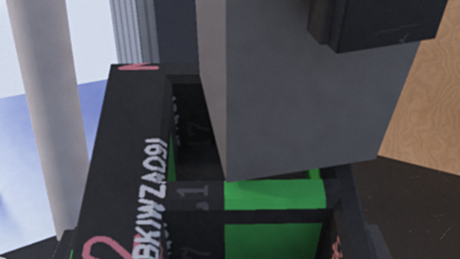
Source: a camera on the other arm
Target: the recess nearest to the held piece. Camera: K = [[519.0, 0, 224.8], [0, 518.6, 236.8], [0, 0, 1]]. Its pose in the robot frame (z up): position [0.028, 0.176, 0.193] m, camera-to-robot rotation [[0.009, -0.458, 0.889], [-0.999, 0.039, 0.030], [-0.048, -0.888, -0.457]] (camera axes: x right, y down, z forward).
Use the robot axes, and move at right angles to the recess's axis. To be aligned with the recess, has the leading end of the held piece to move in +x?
Yes

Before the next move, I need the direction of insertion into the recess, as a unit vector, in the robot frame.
[0.41, 0.04, -0.91]

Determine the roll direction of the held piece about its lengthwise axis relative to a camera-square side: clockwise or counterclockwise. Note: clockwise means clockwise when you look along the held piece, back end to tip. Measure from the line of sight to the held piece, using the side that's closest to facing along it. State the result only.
Counterclockwise

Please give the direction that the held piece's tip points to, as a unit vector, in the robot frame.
[0.53, 0.04, -0.85]

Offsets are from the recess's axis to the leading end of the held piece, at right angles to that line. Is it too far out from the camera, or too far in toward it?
Too far in toward the camera, 2 mm.

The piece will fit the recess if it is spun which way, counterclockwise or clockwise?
clockwise

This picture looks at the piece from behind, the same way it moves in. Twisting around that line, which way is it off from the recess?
Counterclockwise.

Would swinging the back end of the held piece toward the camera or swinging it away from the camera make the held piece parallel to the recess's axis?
Away

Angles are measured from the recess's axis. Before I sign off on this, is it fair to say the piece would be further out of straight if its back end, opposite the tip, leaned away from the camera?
No
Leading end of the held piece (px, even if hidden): (282, 116)
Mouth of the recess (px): (242, 121)
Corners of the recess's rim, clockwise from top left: (171, 78), (308, 76), (328, 173), (163, 176)
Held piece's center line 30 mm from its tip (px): (294, 25)
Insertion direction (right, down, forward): [0.00, 0.62, 0.78]
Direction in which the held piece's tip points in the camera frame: [0.00, 0.51, 0.86]
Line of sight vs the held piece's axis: 44°
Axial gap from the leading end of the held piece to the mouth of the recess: 4 mm
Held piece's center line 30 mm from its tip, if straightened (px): (293, 15)
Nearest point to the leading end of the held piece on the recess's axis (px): (243, 110)
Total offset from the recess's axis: 12 mm
